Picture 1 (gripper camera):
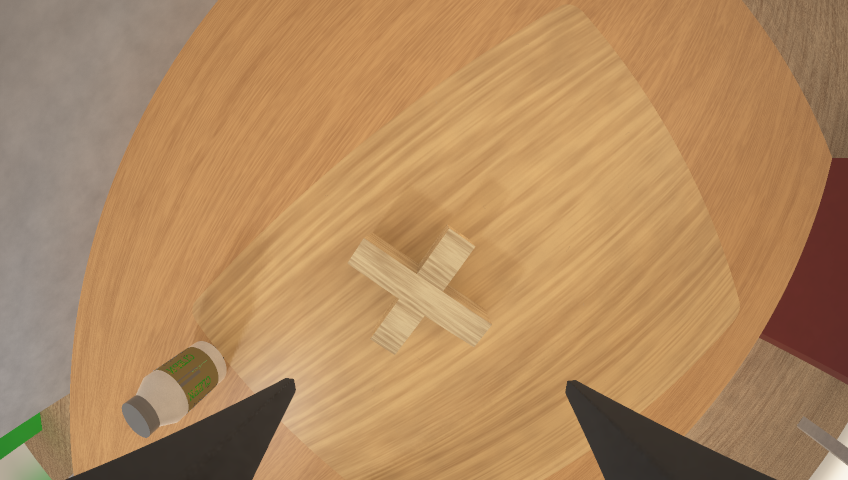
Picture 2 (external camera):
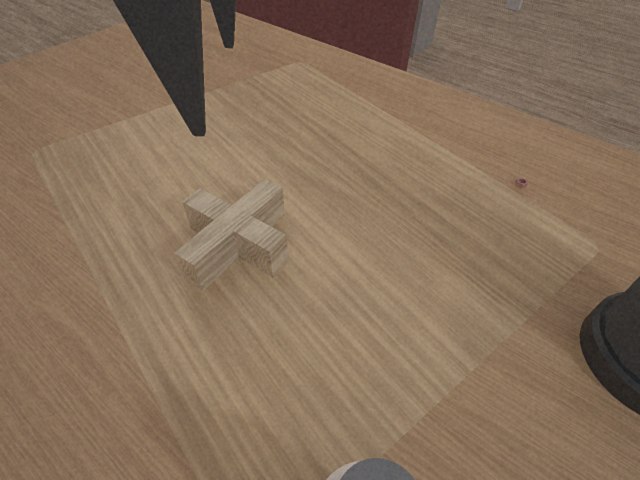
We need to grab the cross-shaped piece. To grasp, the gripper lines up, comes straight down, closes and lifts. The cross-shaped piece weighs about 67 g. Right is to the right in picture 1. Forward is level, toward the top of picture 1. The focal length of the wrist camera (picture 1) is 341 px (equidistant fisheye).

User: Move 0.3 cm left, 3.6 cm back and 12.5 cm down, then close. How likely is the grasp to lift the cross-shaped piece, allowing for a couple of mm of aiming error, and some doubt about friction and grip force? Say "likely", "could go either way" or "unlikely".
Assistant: could go either way
